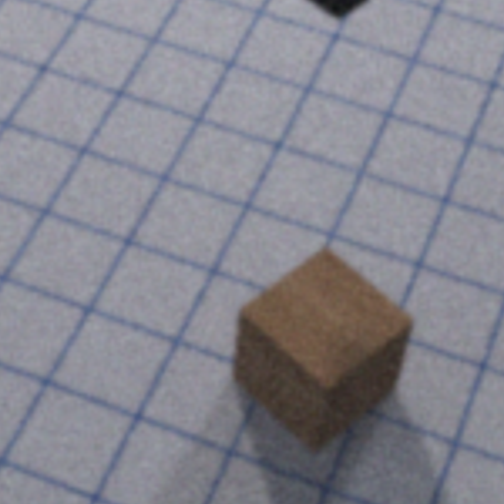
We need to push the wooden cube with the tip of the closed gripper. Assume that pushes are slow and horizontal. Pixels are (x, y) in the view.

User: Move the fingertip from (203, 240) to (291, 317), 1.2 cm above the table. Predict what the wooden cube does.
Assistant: It slides along with almost no turn.
